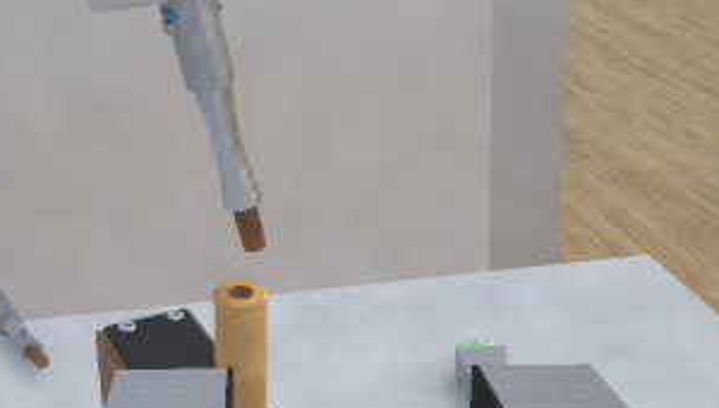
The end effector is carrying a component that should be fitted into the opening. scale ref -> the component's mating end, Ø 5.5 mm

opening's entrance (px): (240, 292)
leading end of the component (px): (254, 245)
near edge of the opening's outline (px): (240, 299)
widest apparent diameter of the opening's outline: 27 px
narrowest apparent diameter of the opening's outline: 14 px
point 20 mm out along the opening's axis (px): (239, 214)
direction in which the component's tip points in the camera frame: [0.24, 0.84, 0.50]
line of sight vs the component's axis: 58.7°
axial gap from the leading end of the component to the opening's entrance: 12.5 mm
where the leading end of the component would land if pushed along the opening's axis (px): (255, 293)
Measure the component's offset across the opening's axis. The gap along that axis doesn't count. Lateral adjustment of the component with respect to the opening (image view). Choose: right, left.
Left
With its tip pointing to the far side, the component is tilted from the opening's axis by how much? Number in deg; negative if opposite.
4.0
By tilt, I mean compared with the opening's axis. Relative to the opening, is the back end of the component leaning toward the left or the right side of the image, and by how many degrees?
Toward the left side, 12.6 degrees
